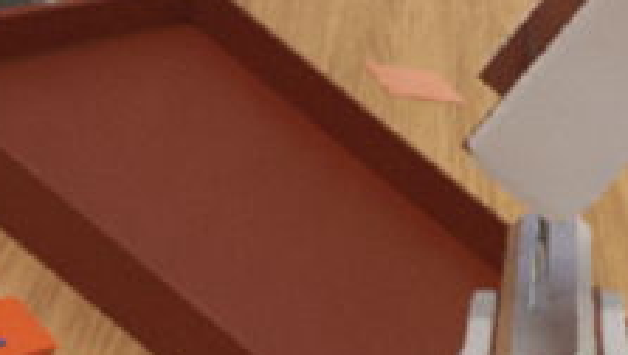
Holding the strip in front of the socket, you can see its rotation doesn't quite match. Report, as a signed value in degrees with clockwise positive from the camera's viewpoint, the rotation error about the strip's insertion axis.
-3 degrees

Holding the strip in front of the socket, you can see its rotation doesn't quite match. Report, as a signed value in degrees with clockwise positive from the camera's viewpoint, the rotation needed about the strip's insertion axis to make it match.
+3 degrees

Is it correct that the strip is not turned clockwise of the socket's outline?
Yes

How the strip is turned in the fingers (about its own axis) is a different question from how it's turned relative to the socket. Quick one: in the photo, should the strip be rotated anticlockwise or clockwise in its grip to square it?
It should be rotated clockwise in its grip.

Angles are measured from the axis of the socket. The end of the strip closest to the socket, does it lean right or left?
It leans right.

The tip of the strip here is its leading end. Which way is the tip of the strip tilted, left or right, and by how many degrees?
Right, 2 degrees

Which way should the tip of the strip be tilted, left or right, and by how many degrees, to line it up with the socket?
Left, 2 degrees

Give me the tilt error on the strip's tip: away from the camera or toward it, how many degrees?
Toward the camera, 5°

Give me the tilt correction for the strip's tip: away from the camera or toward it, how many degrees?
Away from the camera, 5°

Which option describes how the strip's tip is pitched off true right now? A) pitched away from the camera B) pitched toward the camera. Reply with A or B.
B
